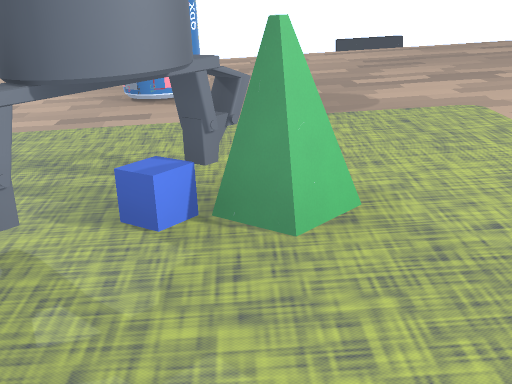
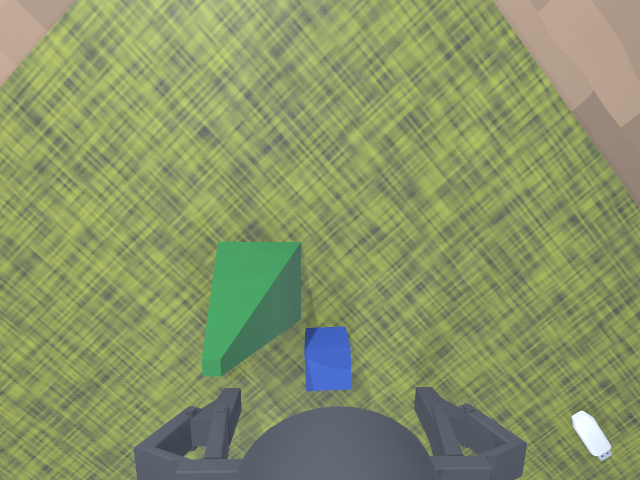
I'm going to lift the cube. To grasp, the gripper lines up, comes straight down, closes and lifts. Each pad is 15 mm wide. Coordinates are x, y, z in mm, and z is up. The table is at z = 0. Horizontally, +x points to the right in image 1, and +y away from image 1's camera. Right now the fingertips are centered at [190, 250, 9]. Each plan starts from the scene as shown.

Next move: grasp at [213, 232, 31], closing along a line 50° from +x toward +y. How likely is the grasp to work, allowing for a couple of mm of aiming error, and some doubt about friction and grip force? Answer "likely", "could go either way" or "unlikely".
unlikely

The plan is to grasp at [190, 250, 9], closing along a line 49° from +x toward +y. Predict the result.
The fingers miss it, and close on air.

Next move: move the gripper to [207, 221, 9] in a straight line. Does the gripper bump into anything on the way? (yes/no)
no

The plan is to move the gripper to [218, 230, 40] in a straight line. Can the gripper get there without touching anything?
Yes.

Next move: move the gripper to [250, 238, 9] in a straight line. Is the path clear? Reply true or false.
false

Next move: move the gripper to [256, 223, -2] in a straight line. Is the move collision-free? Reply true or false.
false
